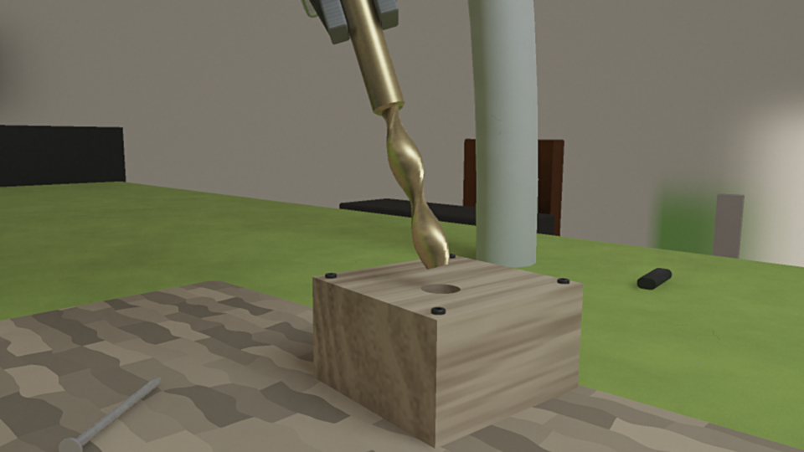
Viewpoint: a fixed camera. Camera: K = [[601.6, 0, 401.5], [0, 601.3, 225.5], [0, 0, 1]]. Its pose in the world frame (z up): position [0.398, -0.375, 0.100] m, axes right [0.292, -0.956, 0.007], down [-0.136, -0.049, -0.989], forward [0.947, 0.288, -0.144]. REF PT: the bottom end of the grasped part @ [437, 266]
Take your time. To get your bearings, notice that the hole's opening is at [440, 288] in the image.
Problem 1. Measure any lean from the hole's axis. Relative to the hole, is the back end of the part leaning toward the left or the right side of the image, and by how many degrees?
Toward the left side, 18 degrees
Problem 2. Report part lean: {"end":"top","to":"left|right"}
{"end":"top","to":"left"}
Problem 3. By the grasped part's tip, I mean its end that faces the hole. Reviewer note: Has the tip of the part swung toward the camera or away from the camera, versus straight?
The tip has swung 10° toward the camera.
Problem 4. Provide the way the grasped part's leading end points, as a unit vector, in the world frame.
[-0.09, -0.34, -0.94]
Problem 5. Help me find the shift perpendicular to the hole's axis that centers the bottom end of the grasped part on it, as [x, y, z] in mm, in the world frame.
[-0.8, -1.4, 0.0]
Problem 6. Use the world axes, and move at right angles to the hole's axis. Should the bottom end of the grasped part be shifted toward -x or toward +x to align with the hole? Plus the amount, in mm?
-x, 0.8 mm
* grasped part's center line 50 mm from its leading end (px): [399, 141]
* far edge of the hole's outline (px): [440, 284]
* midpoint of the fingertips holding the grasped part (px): [364, 27]
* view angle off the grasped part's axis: 88°
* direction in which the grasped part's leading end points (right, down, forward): [0.29, 0.96, -0.05]
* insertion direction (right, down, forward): [-0.01, 0.99, 0.14]
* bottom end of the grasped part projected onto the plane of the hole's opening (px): [437, 288]
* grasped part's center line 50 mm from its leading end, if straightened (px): [440, 133]
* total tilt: 21°
